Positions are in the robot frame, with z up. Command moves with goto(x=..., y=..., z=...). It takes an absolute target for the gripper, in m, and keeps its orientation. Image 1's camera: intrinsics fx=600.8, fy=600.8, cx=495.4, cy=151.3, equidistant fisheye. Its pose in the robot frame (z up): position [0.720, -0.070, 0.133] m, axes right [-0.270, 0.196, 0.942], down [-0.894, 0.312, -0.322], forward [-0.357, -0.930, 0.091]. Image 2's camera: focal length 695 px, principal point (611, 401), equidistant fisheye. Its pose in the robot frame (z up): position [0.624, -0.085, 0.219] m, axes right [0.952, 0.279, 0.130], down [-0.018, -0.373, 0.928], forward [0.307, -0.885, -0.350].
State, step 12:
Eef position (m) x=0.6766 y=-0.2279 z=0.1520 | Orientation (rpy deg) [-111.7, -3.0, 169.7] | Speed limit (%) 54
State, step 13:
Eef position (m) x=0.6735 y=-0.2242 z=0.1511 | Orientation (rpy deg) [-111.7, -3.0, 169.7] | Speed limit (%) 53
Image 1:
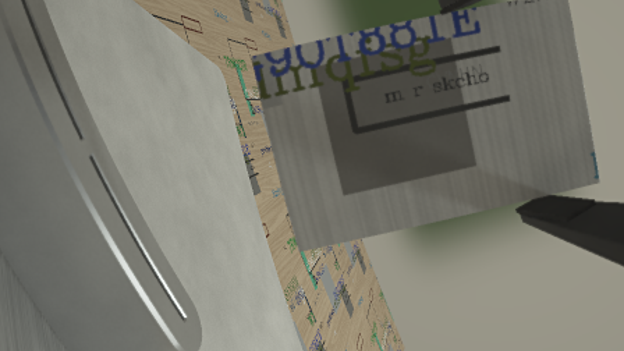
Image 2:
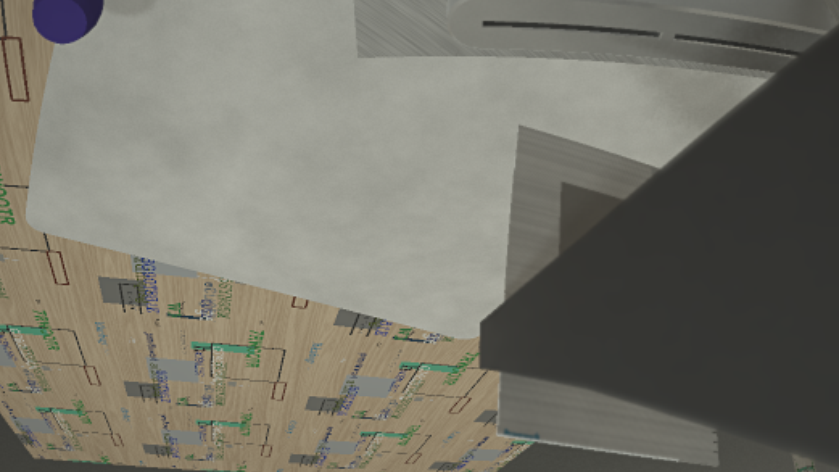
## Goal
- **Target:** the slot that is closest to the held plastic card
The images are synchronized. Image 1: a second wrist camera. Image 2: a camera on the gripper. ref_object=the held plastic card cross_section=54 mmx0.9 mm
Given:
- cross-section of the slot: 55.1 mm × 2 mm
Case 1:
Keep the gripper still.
goto(x=0.6735, y=-0.2242, z=0.1511)
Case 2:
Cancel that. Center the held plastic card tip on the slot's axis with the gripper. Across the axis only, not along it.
goto(x=0.6658, y=-0.2165, z=0.1511)
